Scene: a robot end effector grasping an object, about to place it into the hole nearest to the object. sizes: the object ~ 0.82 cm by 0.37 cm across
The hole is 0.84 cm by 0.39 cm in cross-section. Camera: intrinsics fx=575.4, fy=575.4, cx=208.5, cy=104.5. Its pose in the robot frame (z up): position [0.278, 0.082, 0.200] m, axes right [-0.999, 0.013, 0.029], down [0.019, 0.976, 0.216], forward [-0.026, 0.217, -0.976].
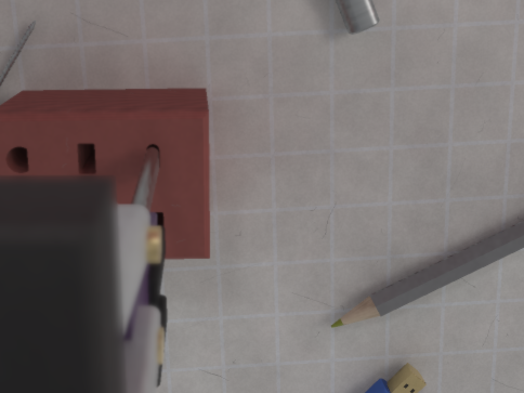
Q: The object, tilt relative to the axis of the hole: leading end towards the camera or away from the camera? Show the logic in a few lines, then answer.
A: If it were straight, the object would be seen about 18° from end-on
It's seen about 22° from end-on
Its rear end leans 22 - 18 = 4° away from the camera, so its leading end points towards the camera
Answer: towards

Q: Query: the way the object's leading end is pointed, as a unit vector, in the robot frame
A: [-0.03, -0.06, -1.00]

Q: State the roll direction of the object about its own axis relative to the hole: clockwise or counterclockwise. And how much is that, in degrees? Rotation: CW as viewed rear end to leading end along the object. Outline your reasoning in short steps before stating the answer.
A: Across its leading end, its midline runs from [146, 160] to [158, 160]
Matched to the hole, that would run from [146, 160] to [158, 160]
So it's rolled about 0°
Answer: 0°

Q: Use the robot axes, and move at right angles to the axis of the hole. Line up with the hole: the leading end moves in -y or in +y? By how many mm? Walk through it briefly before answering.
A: Move right ≈ 0.0 mm, along [-0.97, 0.23, 0.00]
Move away from the camera ≈ 0.1 mm, along [0.23, 0.97, 0.00]
y: 0.0 × 0.23 + 0.1 × 0.97 = 0.1 mm
Answer: +y, 0.1 mm

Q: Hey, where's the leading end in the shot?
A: [152, 160]

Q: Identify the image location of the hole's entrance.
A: [153, 157]

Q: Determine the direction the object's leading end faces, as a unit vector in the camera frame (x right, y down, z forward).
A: [0.00, -0.28, 0.96]

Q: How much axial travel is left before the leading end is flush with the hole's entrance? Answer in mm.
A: 2.9 mm

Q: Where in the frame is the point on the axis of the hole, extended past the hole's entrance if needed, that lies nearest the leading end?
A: [152, 160]

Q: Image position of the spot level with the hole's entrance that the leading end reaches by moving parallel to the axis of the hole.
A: [153, 157]
